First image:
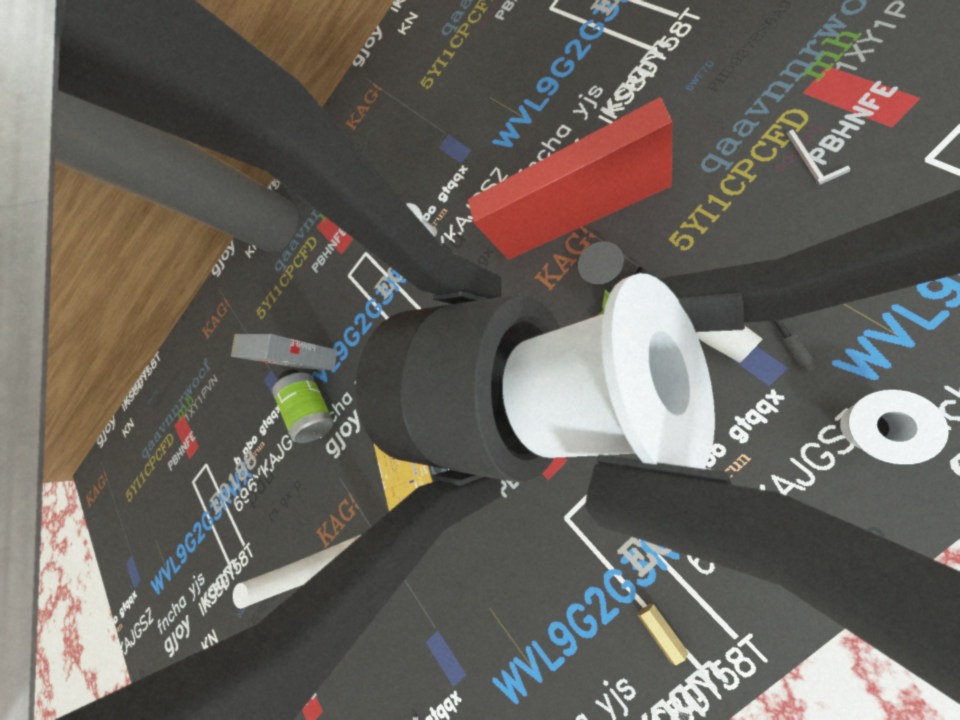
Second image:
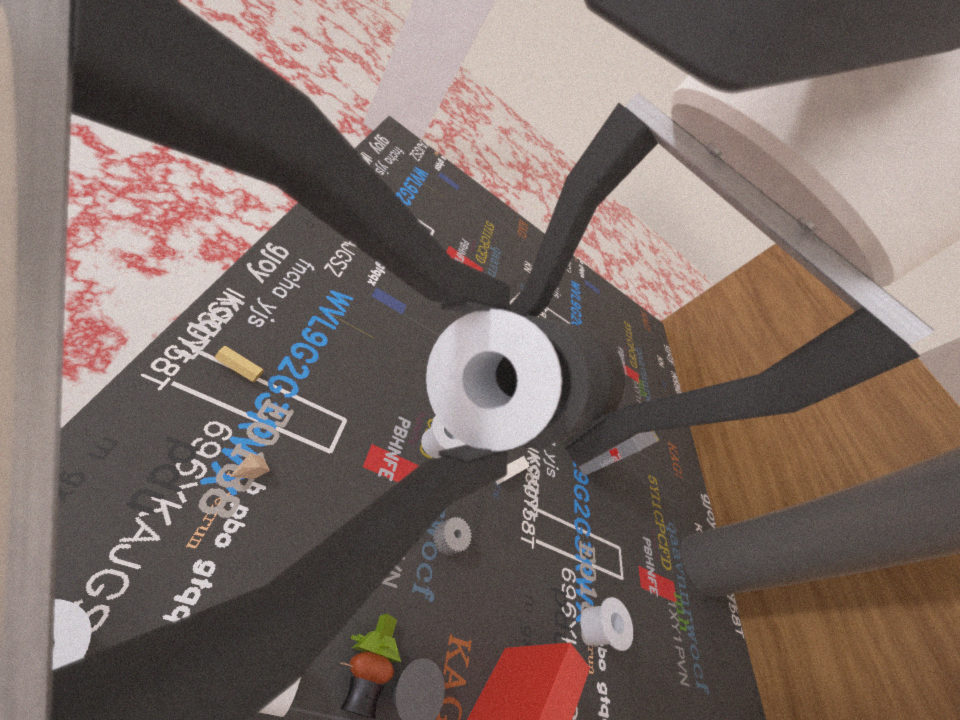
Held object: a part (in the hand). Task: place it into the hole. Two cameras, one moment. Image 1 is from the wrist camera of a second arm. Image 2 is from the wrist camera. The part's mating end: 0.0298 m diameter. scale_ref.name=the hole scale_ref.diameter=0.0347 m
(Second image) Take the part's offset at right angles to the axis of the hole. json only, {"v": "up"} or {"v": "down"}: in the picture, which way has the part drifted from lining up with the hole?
{"v": "up"}
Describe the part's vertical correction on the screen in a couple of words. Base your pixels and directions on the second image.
Move it down
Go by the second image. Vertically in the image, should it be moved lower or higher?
Lower
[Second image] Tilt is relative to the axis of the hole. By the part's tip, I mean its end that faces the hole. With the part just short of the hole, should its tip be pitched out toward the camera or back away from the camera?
Out toward the camera
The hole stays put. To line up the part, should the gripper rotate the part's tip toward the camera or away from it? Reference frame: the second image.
Rotate the tip 15° toward the camera.
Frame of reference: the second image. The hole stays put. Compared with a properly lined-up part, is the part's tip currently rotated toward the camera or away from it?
The tip is rotated 15° away from the camera.
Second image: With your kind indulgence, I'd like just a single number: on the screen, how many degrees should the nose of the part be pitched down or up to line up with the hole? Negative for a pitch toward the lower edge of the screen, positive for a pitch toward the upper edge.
-2°
